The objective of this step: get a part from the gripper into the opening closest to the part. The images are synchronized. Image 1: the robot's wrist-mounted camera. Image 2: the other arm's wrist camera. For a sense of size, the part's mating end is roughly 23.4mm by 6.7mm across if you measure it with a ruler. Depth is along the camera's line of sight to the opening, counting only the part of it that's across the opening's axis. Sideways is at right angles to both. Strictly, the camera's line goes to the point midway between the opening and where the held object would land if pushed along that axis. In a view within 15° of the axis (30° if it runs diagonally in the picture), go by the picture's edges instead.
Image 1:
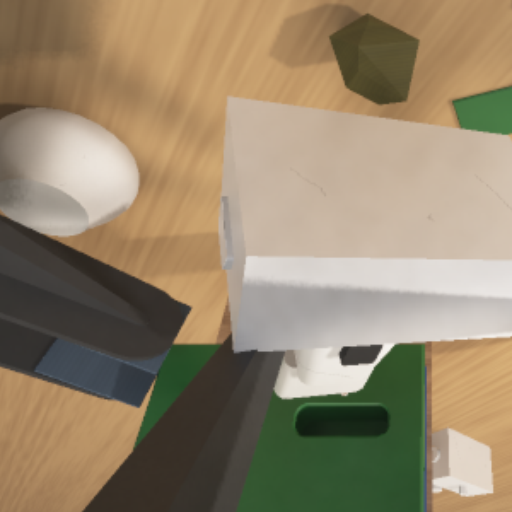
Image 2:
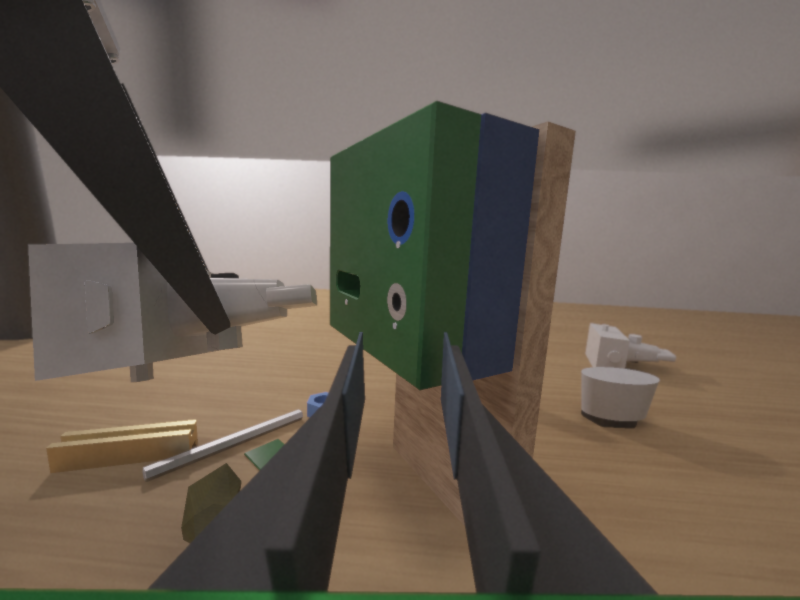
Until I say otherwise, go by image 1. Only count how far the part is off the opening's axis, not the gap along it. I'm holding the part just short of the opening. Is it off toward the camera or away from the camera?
It's off away from the camera.
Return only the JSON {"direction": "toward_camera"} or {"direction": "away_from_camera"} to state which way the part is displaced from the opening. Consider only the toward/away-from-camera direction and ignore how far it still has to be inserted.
{"direction": "away_from_camera"}
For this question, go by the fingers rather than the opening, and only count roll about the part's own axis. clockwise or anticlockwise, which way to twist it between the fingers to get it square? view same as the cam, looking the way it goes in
clockwise
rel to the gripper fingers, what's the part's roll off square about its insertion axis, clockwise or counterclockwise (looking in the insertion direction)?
counterclockwise
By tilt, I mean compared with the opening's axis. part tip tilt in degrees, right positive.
-22
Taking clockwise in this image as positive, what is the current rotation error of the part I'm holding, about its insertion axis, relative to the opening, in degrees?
-17°
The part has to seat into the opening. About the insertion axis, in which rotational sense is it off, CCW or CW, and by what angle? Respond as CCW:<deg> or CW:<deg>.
CCW:17
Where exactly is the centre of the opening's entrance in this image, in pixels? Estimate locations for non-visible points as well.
x=341, y=419
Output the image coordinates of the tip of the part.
x=319, y=383
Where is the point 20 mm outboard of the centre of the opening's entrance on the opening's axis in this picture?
x=332, y=388
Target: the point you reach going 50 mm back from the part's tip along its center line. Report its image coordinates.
x=377, y=254
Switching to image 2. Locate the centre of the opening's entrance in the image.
x=347, y=283
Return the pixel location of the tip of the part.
x=314, y=295
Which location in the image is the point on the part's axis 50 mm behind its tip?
x=170, y=309
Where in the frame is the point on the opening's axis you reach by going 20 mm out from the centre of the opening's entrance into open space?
x=297, y=285
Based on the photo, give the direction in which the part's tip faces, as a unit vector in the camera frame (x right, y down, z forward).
[0.98, -0.10, 0.16]
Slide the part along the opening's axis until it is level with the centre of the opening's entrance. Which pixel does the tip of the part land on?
x=351, y=293
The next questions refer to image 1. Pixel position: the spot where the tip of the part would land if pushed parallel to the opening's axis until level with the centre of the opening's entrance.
x=327, y=407
